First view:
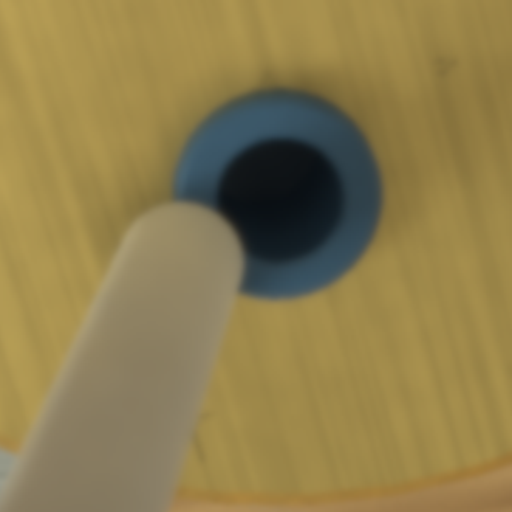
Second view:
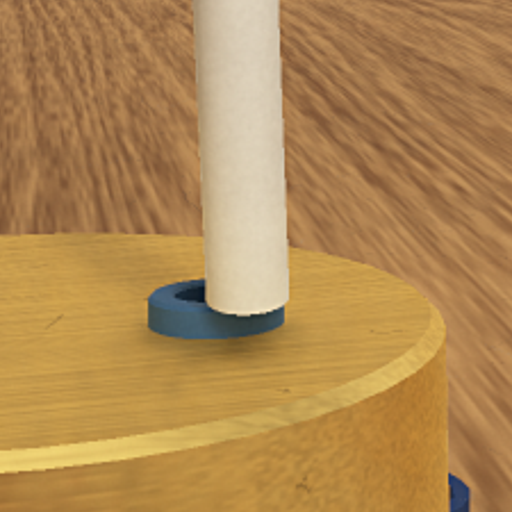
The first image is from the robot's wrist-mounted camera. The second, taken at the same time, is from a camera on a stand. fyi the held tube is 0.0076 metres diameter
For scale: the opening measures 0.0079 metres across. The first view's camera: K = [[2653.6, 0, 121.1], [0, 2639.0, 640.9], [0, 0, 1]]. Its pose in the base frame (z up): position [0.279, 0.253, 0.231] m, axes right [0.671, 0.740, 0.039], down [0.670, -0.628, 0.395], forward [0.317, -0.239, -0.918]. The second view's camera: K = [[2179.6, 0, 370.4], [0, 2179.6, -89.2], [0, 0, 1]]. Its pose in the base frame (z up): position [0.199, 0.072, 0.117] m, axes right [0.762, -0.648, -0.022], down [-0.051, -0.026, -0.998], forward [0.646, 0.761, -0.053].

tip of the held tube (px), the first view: [181, 262]
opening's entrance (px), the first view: [280, 201]
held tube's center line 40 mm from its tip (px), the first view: [95, 478]
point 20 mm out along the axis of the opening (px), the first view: [314, 289]
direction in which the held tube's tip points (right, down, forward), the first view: [0.12, -0.39, 0.91]
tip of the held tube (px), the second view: [247, 298]
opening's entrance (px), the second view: [215, 292]
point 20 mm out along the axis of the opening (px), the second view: [210, 81]
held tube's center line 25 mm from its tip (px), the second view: [236, 35]
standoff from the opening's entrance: 0.8 mm
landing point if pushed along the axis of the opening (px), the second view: [248, 306]
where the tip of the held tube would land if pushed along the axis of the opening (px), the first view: [180, 259]
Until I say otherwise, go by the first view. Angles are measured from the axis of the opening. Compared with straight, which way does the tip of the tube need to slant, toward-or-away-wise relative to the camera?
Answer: Toward the camera
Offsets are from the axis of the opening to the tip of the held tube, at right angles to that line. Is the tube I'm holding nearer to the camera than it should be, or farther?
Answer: It's farther than it should be.
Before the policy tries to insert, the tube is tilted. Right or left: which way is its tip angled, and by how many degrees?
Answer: Right, 9 degrees
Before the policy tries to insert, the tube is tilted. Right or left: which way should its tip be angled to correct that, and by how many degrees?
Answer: Left, 9 degrees
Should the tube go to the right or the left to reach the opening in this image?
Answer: The right
